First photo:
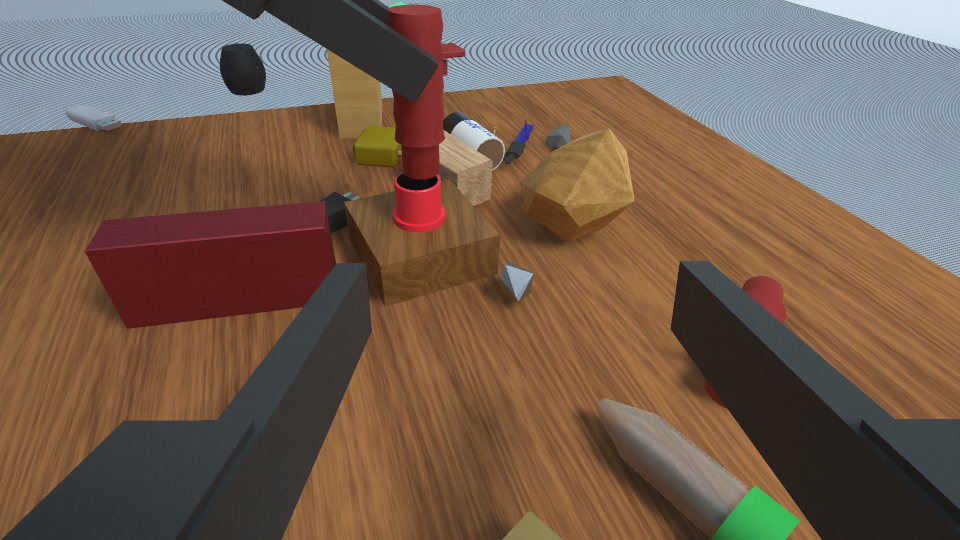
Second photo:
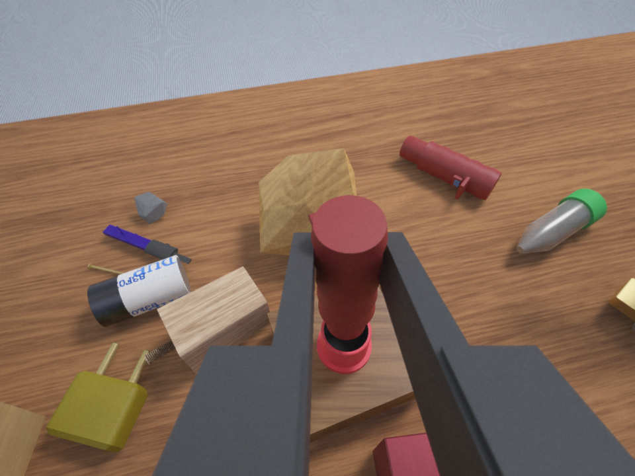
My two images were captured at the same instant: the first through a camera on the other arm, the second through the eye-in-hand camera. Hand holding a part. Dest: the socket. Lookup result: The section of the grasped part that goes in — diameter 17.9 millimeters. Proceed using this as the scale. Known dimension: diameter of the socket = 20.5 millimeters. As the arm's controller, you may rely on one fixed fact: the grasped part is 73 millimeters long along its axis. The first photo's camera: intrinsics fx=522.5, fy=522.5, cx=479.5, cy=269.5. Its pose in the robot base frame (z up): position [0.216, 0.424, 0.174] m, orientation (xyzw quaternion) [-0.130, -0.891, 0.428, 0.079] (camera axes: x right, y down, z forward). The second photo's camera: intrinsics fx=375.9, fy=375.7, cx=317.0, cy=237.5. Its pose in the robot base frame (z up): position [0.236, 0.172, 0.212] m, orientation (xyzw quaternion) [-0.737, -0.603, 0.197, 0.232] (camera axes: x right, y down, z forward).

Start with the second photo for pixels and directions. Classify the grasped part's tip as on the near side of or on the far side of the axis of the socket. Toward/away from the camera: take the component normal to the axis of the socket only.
Far side

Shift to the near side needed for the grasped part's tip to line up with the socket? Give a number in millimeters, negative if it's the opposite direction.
2.1
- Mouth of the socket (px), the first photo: [417, 179]
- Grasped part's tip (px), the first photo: [421, 171]
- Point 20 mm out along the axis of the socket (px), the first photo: [415, 142]
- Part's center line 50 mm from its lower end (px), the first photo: [416, 66]
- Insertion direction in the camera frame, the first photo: [-0.03, 0.78, 0.62]
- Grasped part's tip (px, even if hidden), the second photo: [345, 321]
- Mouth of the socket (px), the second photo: [346, 329]
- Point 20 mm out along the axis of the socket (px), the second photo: [348, 311]
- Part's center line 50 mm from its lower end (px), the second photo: [348, 263]
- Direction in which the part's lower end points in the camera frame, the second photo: [0.05, 0.58, 0.81]
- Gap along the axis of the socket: 4.4 mm
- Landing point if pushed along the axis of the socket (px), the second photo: [345, 325]
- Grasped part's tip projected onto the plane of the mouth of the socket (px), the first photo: [421, 179]
